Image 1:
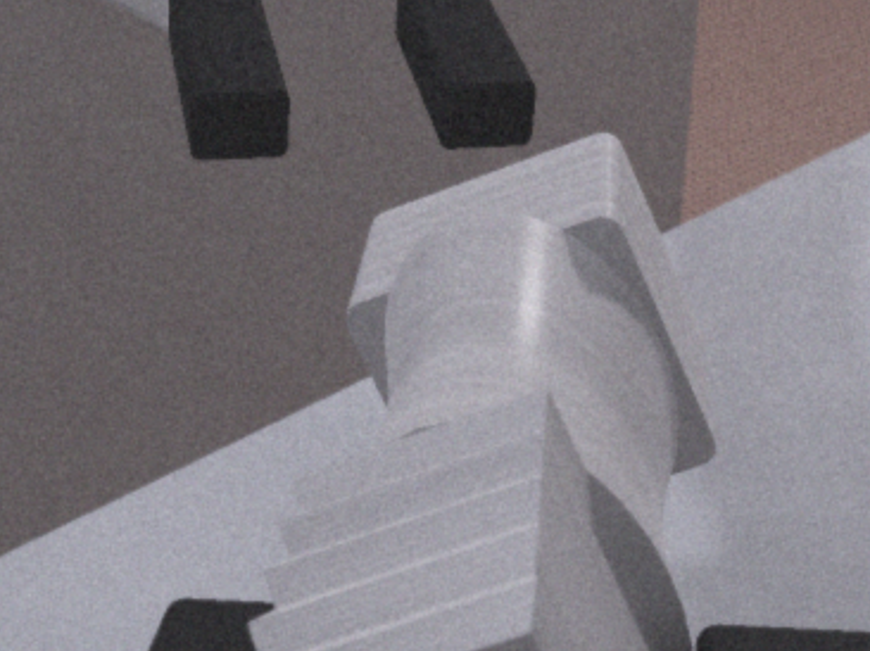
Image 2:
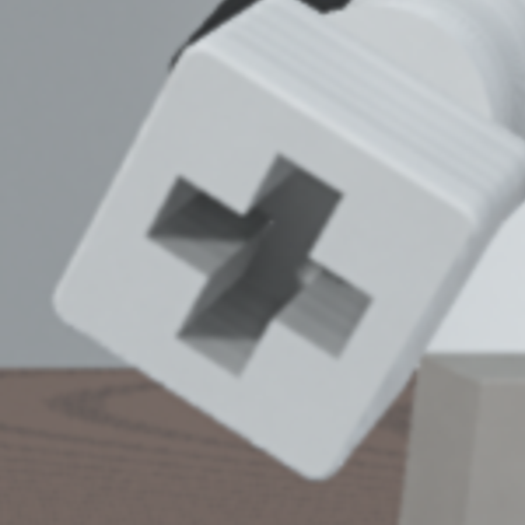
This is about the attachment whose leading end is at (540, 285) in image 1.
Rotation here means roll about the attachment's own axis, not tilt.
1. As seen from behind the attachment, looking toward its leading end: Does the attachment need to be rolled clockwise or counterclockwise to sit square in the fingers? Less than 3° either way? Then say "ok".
clockwise
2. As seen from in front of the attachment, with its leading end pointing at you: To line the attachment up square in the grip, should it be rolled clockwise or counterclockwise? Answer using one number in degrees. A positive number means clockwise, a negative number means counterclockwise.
-25
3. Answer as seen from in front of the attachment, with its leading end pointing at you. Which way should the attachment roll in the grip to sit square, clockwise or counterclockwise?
counterclockwise
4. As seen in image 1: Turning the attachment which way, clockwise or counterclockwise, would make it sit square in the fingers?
clockwise
